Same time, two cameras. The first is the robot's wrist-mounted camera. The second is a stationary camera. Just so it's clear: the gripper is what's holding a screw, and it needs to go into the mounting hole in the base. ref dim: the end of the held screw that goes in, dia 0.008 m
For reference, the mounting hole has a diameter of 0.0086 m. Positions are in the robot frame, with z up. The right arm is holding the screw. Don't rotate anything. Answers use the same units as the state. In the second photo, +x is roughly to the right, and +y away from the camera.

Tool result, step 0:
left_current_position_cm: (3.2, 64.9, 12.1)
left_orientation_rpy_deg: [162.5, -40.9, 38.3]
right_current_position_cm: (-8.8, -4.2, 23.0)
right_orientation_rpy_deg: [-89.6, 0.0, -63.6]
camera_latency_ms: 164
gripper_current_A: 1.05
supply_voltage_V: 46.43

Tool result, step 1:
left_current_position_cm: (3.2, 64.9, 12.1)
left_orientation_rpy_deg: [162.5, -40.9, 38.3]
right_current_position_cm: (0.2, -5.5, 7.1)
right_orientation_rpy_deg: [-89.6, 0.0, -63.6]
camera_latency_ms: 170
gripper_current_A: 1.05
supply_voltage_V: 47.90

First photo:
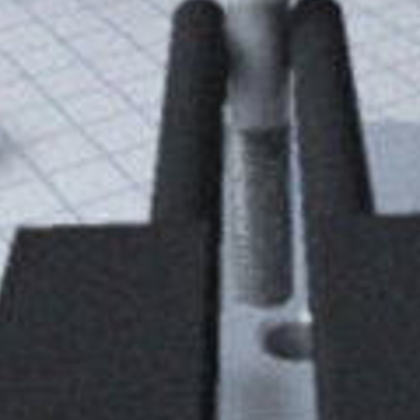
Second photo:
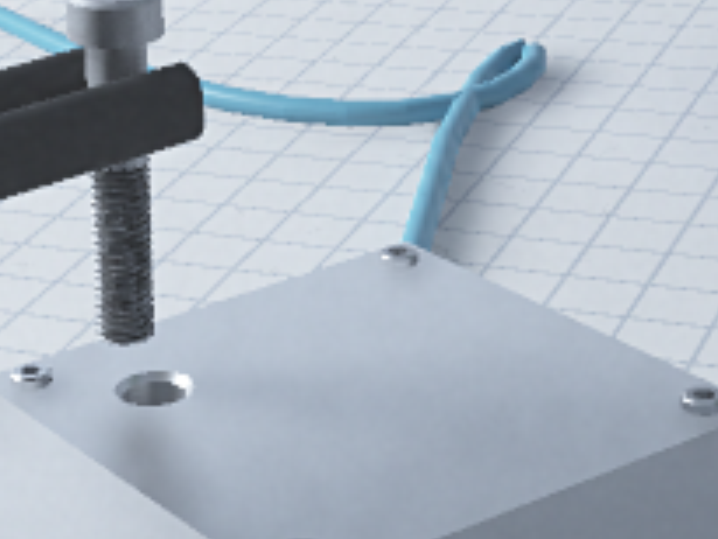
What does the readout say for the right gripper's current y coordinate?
-5.5 cm
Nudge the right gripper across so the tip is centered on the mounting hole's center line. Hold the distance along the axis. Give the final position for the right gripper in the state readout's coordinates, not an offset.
(0.5, -5.8, 7.1)
